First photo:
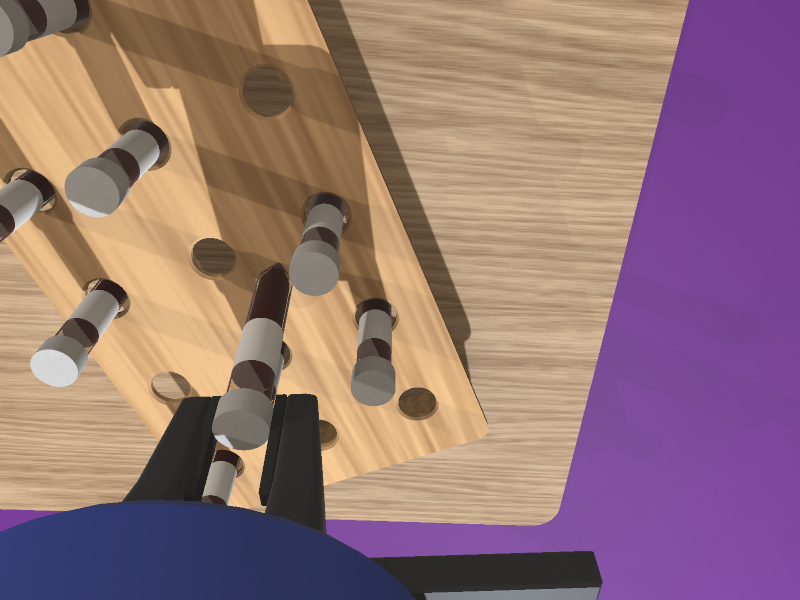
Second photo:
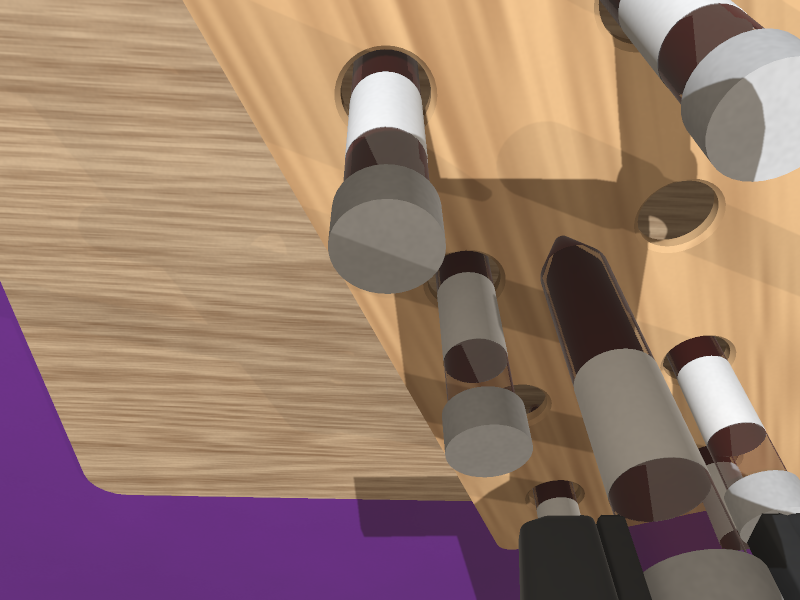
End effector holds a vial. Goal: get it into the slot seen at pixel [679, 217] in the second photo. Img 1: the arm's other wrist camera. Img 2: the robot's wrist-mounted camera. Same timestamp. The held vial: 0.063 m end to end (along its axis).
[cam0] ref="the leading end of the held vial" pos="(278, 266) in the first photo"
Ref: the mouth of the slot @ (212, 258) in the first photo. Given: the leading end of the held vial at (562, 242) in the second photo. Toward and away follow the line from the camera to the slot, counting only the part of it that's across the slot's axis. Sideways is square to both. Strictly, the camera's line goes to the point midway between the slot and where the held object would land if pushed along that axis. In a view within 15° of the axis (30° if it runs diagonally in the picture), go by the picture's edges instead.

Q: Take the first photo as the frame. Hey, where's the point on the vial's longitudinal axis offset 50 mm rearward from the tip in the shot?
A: (250, 387)
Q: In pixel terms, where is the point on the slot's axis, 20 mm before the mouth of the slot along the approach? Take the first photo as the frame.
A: (194, 292)
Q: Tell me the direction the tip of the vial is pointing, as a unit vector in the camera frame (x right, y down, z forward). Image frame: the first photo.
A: [-0.03, -0.58, 0.82]
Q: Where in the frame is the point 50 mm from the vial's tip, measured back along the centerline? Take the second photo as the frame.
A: (672, 524)
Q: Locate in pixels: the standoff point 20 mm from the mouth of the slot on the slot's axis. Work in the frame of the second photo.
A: (728, 300)
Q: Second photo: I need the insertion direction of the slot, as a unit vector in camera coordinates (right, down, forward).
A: [-0.02, -0.66, 0.75]
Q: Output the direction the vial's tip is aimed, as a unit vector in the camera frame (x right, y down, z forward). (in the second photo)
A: [0.00, -0.59, 0.81]
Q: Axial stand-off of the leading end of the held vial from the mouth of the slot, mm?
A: 5.8 mm
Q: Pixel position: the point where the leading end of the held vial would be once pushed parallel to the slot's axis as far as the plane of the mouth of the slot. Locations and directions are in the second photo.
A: (554, 221)
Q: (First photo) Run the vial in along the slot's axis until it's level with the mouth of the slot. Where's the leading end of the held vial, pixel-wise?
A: (281, 256)
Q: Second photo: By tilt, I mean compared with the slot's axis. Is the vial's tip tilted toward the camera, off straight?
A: No.
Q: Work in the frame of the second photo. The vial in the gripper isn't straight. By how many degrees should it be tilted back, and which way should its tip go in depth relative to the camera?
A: 5°, tip toward the camera
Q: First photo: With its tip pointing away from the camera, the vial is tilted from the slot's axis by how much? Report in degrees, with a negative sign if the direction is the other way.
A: -4
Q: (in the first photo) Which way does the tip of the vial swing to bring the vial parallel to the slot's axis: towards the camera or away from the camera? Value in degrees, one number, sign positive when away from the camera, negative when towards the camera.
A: 4
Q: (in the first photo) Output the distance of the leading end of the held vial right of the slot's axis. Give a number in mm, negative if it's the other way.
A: 17.7
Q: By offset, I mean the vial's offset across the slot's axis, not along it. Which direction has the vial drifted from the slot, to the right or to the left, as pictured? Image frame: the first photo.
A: It has drifted to the right.
